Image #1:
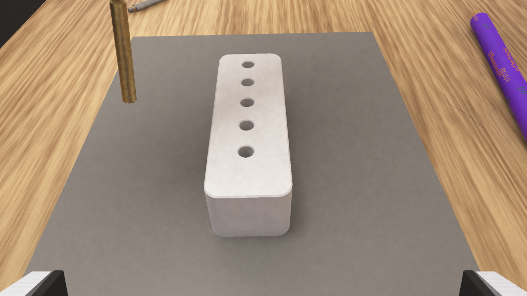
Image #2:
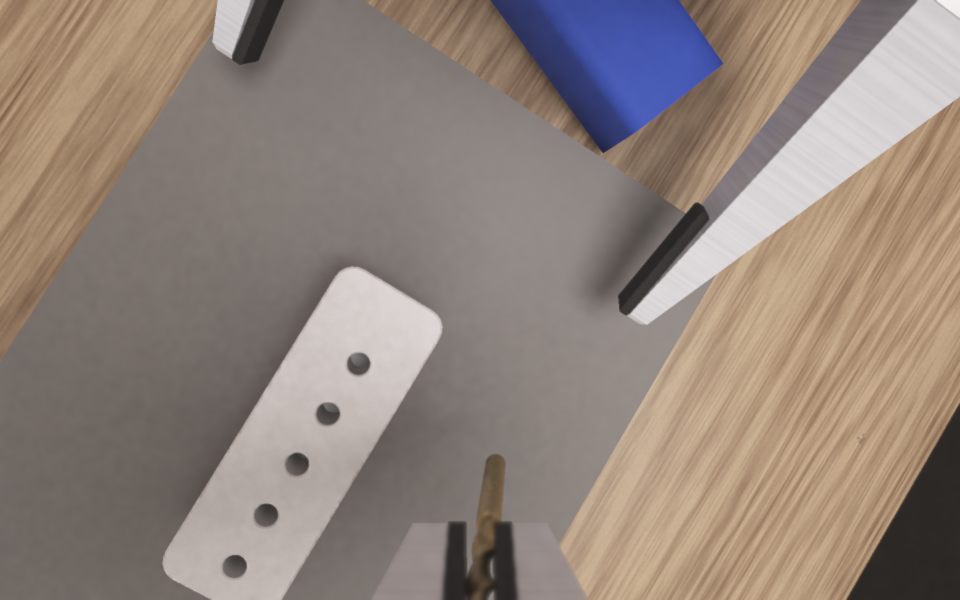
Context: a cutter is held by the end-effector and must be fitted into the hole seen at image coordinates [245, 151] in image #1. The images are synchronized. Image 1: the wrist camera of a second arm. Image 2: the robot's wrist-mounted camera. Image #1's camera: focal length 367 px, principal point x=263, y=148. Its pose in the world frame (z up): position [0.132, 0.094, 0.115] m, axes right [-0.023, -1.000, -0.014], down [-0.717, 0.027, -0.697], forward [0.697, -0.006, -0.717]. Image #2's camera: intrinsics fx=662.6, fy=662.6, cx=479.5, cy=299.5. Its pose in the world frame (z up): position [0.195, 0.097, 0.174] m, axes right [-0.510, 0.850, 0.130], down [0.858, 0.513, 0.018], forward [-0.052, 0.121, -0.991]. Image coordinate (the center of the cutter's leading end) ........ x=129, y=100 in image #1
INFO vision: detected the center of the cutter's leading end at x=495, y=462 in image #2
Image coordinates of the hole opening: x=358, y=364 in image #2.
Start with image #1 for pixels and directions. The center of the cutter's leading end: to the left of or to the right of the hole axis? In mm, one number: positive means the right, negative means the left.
-29.9
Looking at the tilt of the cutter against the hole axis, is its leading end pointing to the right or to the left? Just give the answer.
Left
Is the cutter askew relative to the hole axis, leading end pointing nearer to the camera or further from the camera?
Nearer
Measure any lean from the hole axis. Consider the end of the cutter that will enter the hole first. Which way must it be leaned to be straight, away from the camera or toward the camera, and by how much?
Away from the camera, 7.7°
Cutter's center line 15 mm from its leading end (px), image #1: x=123, y=48
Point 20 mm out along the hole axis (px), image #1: x=242, y=101
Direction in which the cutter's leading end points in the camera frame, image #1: [-0.11, 0.80, 0.58]
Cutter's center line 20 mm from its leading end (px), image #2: x=490, y=506
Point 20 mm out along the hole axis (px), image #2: x=352, y=376
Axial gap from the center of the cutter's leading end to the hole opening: 20.6 mm
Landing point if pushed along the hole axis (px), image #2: x=481, y=438
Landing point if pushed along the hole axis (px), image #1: x=147, y=152
